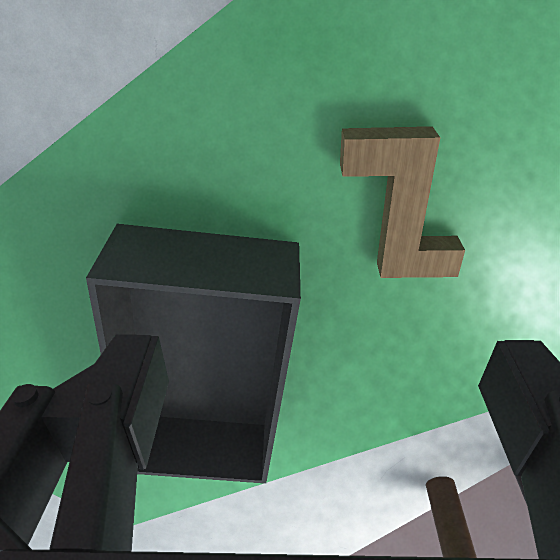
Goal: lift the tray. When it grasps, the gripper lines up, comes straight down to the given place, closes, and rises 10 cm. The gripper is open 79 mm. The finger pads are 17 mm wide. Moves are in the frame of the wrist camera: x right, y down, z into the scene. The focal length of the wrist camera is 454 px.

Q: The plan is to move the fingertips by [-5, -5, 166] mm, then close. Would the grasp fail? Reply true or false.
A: false

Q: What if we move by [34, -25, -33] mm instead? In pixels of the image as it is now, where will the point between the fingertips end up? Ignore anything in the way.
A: [541, 250]
